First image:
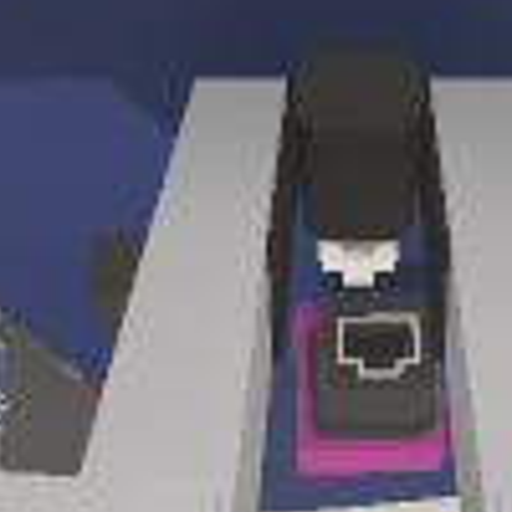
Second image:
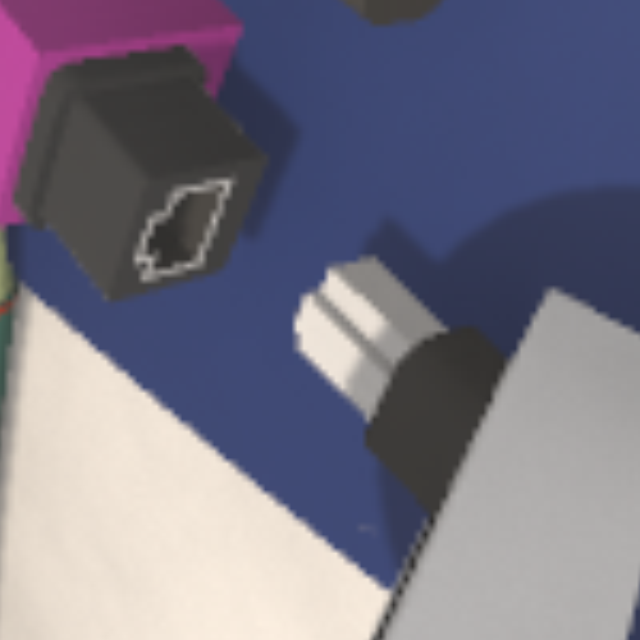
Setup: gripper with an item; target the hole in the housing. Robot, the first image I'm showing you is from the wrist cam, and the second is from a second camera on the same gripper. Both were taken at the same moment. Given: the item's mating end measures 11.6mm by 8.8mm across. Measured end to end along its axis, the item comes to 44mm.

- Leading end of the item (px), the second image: (333, 300)
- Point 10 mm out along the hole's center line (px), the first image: (383, 313)
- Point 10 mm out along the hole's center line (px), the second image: (234, 284)
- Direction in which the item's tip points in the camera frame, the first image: [0.00, 0.59, 0.81]
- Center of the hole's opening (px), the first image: (378, 339)
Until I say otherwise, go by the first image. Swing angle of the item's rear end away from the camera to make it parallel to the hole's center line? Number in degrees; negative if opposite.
1
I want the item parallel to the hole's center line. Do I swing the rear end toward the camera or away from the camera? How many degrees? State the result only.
1° away
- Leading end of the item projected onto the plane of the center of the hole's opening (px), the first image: (350, 309)
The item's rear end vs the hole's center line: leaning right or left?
Left
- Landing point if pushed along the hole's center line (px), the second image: (236, 191)
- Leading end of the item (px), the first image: (358, 254)
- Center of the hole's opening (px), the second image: (187, 229)
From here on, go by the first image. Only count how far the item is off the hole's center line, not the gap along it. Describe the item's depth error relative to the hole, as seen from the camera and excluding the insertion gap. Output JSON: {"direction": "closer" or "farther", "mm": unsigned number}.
{"direction": "farther", "mm": 4.9}
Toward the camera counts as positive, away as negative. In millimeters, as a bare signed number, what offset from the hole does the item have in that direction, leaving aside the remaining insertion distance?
-4.9
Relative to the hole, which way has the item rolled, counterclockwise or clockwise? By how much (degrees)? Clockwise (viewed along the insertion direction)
3° clockwise
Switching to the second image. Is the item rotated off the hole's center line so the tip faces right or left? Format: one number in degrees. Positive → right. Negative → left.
-2
